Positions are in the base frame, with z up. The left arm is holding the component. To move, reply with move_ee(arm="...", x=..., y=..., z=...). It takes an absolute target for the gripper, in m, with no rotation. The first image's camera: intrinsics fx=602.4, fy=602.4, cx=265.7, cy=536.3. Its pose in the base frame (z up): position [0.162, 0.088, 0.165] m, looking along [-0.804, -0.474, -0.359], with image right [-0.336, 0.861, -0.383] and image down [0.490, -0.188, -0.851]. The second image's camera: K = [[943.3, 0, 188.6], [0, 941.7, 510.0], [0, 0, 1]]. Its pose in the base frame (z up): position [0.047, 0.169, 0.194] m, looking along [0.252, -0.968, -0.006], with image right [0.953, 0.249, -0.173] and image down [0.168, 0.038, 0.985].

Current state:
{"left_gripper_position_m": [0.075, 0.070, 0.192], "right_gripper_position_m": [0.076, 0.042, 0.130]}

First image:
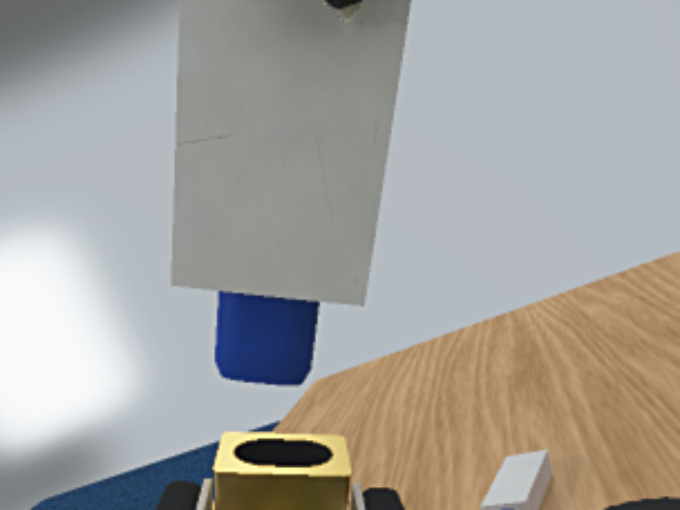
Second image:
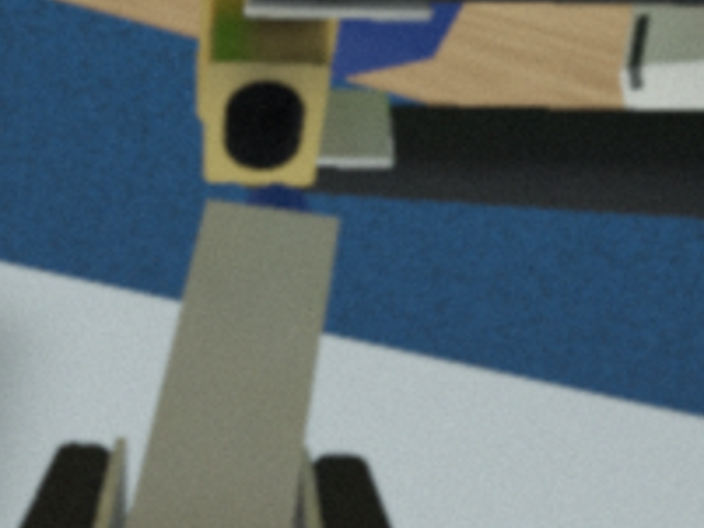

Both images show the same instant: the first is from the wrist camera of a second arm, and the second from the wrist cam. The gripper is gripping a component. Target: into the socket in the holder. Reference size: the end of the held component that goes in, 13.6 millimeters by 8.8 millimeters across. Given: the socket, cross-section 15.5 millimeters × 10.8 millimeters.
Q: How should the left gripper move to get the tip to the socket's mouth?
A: move_ee(arm="left", x=0.072, y=0.067, z=0.180)
